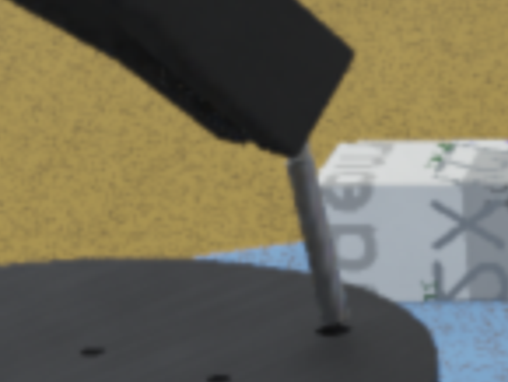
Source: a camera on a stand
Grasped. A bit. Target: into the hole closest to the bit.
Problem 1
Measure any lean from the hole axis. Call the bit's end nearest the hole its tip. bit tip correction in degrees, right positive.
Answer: -8
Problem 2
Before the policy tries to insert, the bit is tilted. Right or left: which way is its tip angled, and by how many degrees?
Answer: Right, 8 degrees
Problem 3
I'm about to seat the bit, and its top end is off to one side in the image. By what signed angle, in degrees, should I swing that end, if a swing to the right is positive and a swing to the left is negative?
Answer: 8°
